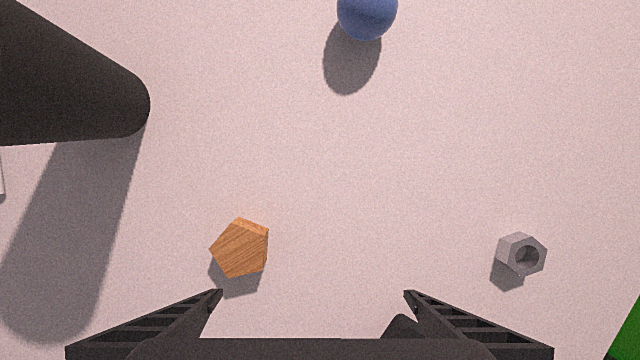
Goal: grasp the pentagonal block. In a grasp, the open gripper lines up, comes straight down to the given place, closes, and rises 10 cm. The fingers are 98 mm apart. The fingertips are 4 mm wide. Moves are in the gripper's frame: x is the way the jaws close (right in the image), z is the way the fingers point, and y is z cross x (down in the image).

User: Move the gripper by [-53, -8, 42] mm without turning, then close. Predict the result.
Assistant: It's held firmly, and lifts cleanly.

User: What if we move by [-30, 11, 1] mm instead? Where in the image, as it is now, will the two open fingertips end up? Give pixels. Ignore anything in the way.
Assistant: [169, 309] and [347, 310]

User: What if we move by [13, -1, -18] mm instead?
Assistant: [239, 306] and [440, 307]
